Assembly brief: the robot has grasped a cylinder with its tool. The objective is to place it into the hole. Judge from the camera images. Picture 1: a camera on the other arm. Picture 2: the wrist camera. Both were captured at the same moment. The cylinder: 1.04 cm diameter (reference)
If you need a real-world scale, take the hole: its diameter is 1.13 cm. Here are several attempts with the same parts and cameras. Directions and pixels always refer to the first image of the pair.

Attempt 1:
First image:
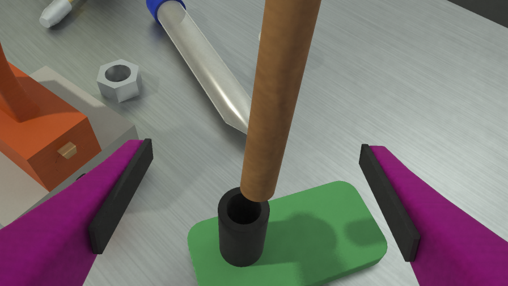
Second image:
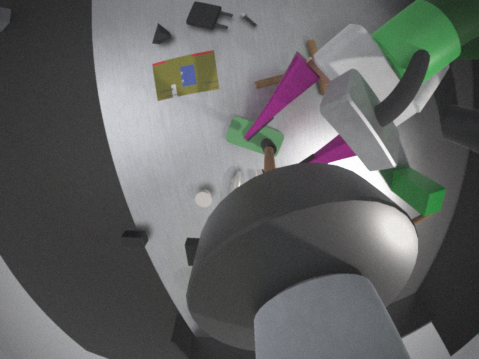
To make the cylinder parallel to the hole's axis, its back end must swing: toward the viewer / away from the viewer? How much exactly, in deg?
Toward, 7°

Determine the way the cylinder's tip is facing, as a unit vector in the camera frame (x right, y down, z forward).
[-0.12, 0.70, 0.70]

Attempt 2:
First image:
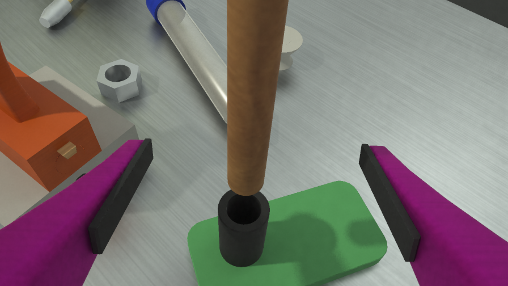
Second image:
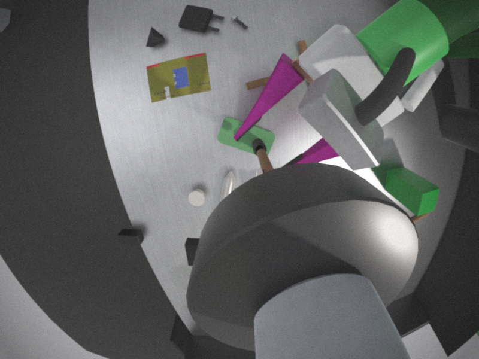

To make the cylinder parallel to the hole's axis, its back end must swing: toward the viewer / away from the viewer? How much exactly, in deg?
0°

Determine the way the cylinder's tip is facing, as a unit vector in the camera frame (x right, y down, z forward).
[-0.06, 0.62, 0.78]
